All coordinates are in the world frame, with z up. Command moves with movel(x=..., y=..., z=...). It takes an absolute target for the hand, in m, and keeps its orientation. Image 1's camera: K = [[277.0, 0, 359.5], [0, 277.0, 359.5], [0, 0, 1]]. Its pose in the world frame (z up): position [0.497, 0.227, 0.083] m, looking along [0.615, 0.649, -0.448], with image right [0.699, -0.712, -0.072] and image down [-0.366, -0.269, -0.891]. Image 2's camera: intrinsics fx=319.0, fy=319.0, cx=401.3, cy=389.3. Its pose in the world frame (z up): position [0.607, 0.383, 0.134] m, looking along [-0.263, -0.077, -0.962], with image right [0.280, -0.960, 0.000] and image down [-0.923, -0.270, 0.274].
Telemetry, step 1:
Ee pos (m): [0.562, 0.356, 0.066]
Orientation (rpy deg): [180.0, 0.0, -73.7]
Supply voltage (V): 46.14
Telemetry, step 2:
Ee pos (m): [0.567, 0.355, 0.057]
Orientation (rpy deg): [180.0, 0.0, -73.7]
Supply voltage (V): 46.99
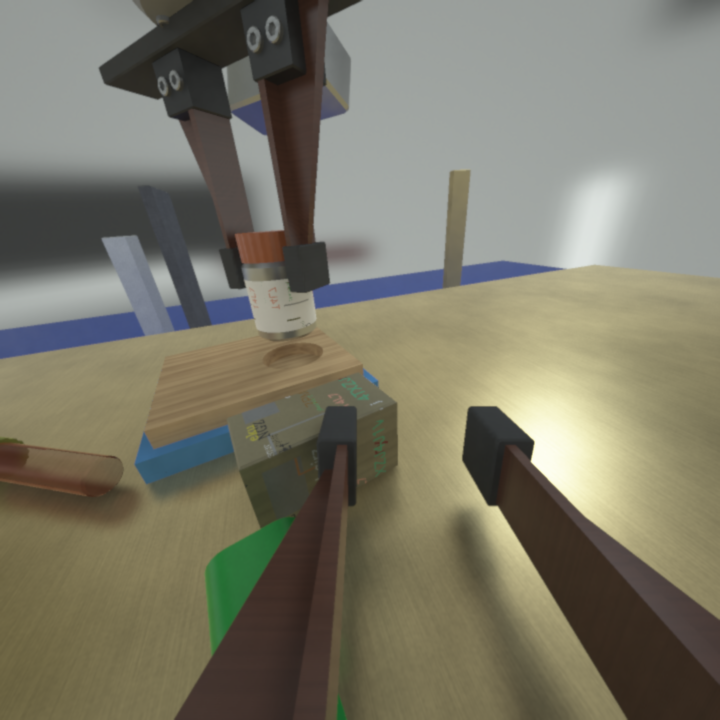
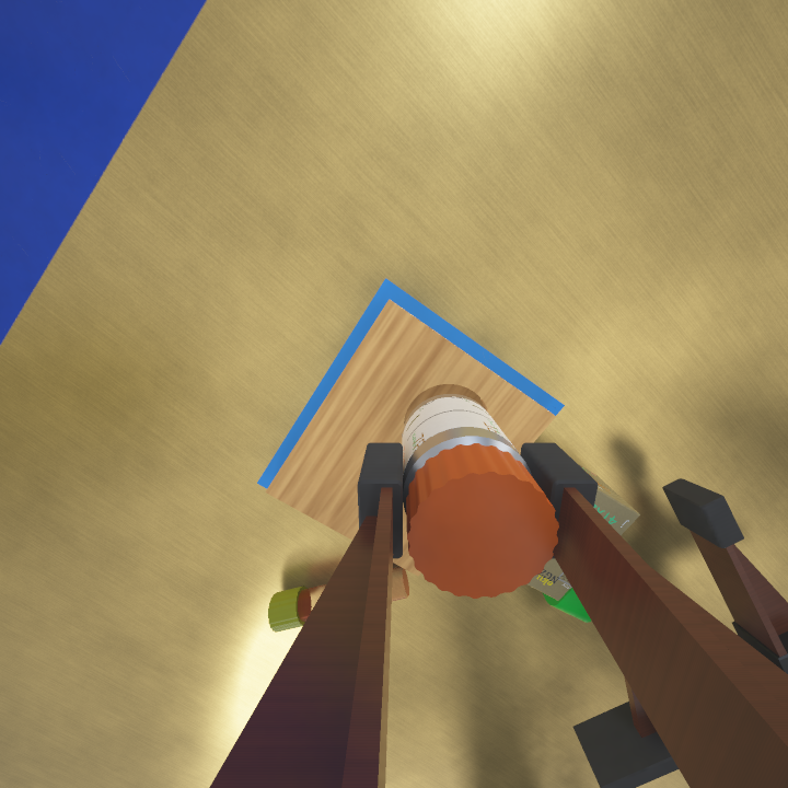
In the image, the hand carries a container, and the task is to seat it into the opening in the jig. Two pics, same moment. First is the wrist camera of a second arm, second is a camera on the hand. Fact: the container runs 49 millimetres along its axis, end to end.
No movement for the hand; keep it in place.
movel(x=0.567, y=0.355, z=0.057)
